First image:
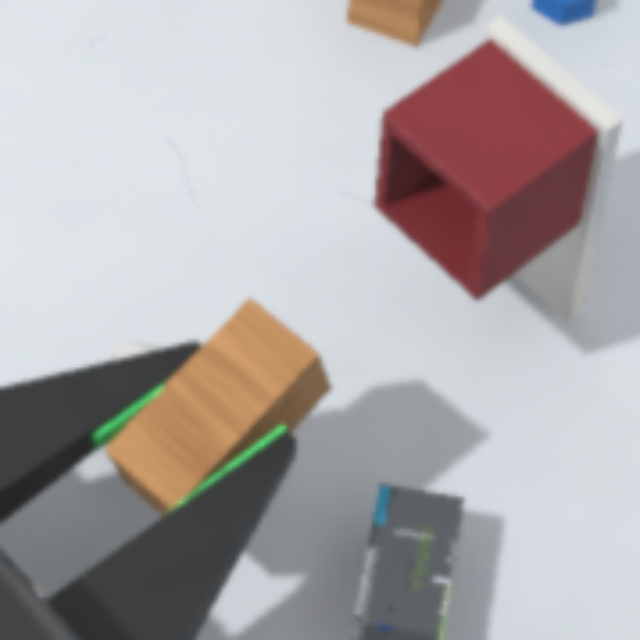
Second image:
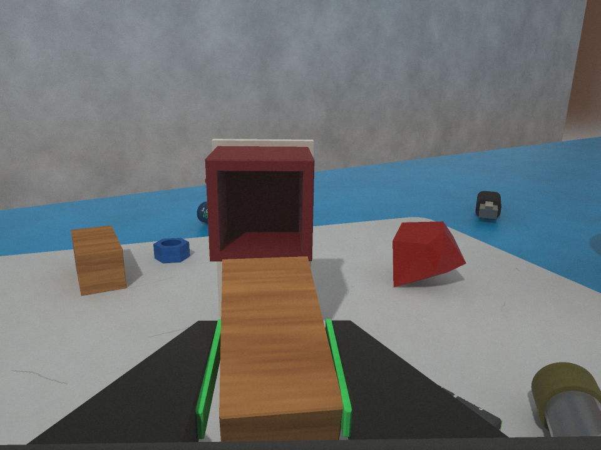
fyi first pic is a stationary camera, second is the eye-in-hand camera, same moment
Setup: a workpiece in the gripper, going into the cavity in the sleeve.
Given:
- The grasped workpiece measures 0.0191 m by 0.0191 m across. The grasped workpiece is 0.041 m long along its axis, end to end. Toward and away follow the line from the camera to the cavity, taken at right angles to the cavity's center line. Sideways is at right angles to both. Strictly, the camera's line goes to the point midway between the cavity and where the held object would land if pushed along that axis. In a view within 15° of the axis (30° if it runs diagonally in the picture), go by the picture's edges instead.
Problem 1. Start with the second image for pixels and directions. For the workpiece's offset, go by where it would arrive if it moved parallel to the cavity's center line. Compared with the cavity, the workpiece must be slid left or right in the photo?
Left
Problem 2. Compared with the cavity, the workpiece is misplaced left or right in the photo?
Right
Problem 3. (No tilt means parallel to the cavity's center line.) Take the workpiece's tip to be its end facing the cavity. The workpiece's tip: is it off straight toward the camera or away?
Toward, by 14°.
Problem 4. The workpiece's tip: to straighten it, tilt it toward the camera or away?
Away, by 14°.
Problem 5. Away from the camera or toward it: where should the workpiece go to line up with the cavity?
Toward it
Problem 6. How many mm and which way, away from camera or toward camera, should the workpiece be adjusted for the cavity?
8.1 mm toward the camera.
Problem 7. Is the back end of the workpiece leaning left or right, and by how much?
Right, 6°
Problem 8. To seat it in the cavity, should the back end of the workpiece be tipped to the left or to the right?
left
